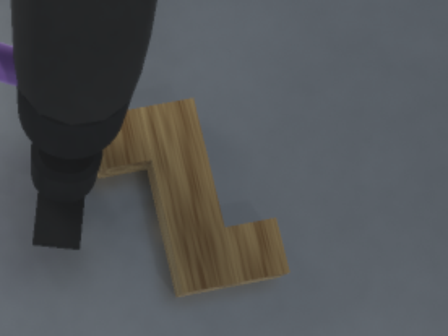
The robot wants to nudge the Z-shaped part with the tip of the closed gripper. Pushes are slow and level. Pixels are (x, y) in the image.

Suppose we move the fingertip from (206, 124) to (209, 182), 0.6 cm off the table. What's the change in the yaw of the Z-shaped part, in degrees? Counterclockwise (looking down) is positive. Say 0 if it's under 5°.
0
